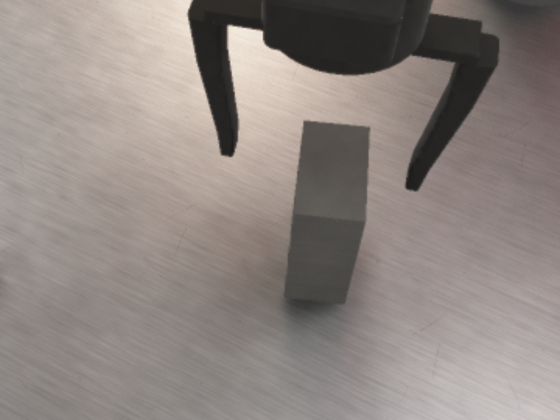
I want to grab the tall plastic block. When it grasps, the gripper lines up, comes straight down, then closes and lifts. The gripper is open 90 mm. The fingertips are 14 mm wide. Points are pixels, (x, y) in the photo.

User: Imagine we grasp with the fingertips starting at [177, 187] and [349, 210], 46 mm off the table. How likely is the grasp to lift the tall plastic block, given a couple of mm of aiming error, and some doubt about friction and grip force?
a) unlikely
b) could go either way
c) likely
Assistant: a
